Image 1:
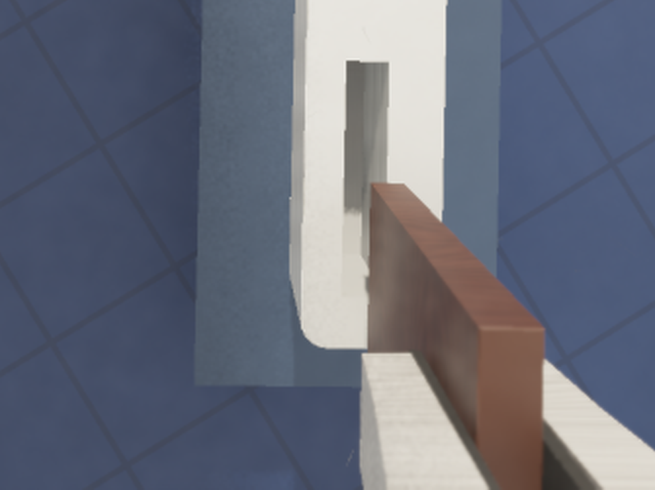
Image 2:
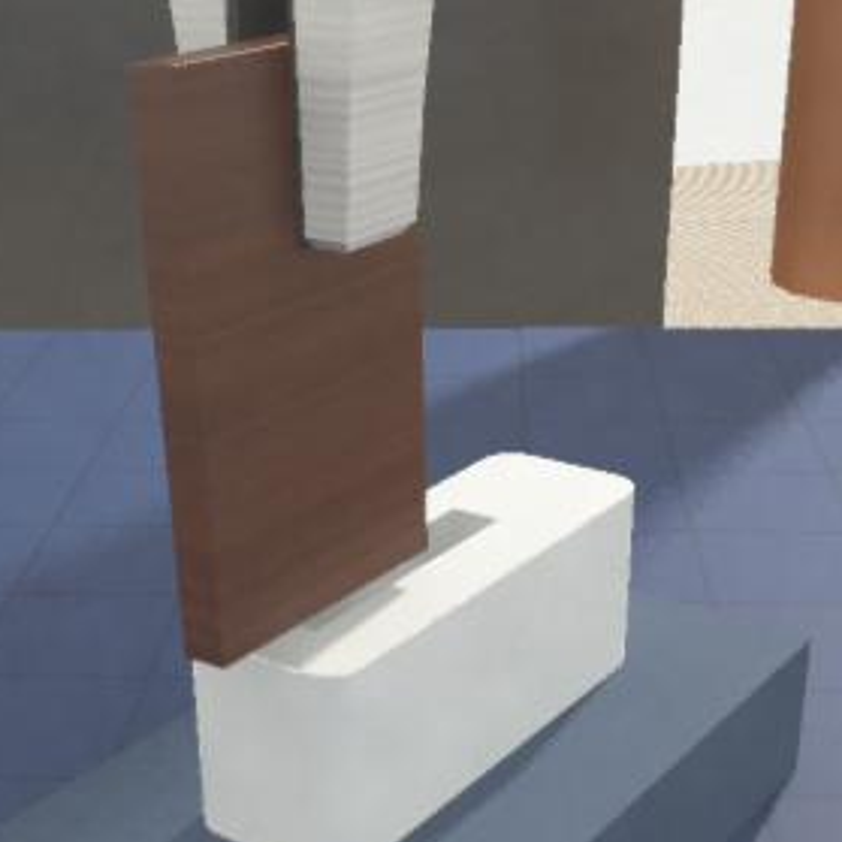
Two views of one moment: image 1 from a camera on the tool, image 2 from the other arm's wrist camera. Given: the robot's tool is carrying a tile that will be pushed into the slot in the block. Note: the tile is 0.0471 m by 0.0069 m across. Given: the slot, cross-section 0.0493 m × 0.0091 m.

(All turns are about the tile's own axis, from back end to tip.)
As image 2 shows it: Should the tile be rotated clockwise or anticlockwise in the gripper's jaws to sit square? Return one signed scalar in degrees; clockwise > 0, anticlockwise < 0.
0
